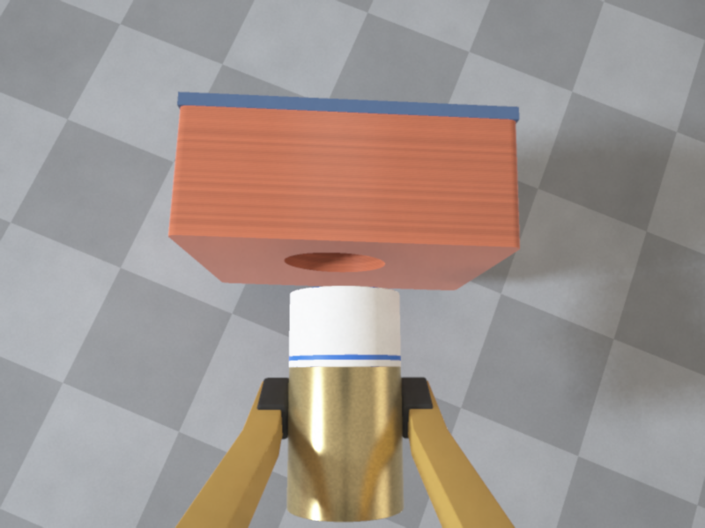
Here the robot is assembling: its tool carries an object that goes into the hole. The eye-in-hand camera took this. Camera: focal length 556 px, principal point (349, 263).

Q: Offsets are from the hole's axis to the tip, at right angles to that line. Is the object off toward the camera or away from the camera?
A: toward the camera

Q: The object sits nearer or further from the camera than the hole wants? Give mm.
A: Nearer, 16.0 mm.

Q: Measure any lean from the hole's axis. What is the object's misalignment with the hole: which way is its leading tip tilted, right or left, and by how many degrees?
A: Left, 2 degrees

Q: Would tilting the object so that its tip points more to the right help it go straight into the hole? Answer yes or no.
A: yes

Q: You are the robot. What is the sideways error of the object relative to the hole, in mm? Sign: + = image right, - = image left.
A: +3.6 mm

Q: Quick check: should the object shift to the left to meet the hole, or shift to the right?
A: It should shift to the left.
